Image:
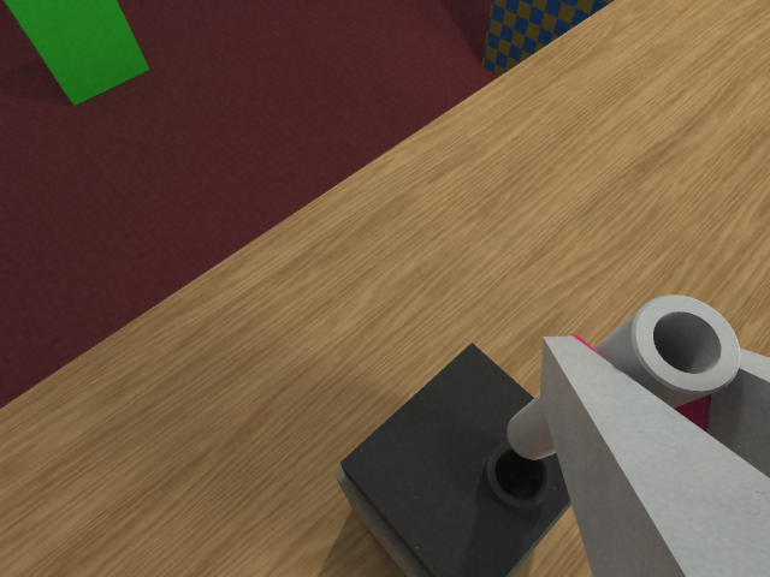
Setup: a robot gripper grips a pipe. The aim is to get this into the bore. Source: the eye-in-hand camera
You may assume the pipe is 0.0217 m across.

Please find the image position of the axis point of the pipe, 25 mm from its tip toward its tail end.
(546, 425)
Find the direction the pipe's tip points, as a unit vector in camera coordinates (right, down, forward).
[0.03, 0.41, 0.91]
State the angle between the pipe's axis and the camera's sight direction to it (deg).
16.1°
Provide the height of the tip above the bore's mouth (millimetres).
13 mm
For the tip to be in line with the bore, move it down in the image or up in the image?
down
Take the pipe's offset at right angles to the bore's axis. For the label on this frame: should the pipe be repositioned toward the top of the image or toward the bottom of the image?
Bottom
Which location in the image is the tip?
(531, 434)
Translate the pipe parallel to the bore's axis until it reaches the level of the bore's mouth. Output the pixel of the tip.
(525, 442)
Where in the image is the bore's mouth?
(519, 472)
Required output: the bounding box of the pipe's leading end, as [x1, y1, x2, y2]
[507, 410, 555, 459]
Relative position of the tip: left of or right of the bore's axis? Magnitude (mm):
right, 4 mm
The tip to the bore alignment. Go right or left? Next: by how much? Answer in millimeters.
left, 4 mm
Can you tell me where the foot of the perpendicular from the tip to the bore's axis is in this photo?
(526, 466)
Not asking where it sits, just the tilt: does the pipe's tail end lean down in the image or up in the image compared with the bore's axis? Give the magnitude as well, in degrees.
down, 7.7°
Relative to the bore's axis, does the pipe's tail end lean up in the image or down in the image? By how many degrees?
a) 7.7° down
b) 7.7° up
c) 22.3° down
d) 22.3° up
a
